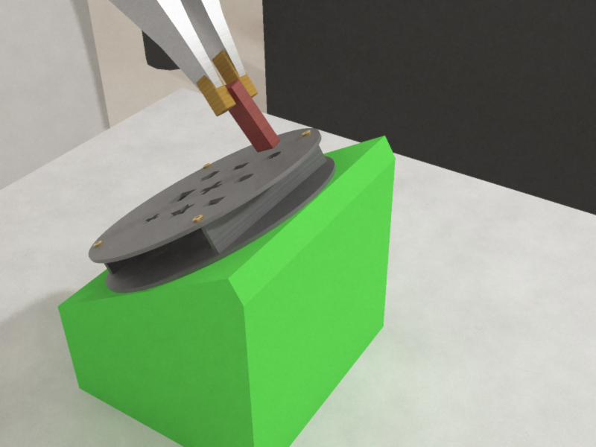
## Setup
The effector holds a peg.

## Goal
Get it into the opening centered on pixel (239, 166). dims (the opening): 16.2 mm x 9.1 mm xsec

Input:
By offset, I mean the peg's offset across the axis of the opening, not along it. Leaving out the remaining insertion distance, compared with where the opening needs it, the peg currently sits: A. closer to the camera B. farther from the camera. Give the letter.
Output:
A
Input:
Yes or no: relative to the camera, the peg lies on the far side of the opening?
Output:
No
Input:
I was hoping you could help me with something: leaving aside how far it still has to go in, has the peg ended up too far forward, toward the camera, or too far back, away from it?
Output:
forward
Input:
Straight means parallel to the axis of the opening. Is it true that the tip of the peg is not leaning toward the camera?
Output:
Yes
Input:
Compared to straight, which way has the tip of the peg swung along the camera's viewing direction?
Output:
Away from the camera
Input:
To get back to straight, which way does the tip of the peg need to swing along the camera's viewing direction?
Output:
Toward the camera
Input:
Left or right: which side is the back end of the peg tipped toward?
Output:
Left
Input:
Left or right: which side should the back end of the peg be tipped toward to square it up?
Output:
Right
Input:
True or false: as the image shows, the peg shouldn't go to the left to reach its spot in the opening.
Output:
False
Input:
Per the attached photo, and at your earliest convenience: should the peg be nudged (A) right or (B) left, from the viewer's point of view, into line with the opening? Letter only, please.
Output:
B
